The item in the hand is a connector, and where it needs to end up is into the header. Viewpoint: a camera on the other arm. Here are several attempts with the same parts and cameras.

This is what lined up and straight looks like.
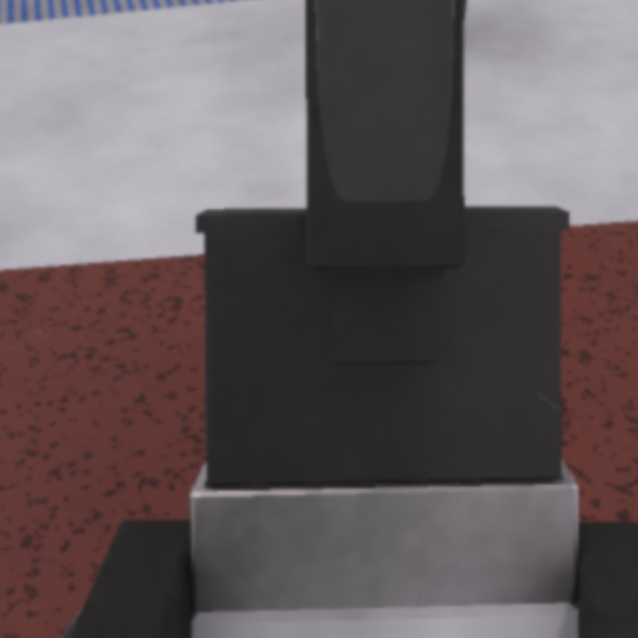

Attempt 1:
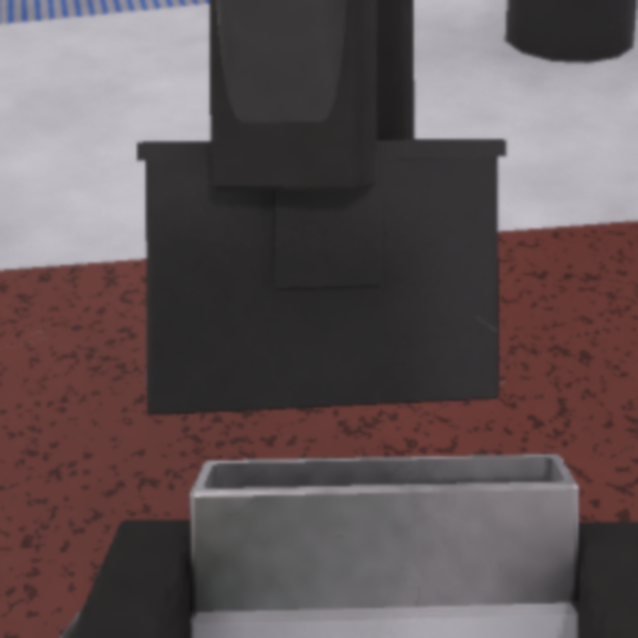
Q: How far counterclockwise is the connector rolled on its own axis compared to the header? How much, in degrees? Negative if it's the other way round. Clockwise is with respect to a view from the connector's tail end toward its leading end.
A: 6.7
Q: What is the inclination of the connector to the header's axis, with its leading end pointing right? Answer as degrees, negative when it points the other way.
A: 0.0
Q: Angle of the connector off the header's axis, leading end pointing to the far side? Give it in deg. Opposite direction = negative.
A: 0.0
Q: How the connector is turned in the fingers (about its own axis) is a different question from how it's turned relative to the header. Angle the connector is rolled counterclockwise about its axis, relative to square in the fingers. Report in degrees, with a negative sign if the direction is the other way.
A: 19.3
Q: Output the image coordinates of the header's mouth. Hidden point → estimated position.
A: [384, 472]
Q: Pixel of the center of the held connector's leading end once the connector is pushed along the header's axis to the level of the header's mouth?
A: [325, 468]
